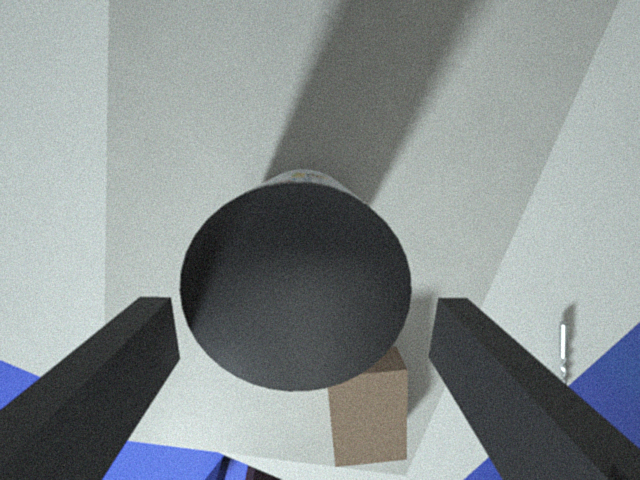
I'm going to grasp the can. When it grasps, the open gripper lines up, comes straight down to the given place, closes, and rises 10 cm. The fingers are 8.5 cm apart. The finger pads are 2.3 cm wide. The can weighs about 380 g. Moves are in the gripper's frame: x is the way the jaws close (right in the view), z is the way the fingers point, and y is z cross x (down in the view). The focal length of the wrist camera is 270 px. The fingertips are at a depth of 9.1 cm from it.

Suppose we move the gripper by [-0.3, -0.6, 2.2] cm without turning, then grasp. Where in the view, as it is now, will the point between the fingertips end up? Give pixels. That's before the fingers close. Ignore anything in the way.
[299, 279]

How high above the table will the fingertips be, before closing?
8.6 cm

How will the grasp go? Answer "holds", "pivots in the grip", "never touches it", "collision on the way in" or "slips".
holds

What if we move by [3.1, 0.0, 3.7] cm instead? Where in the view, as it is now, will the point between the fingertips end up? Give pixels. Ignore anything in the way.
[372, 279]
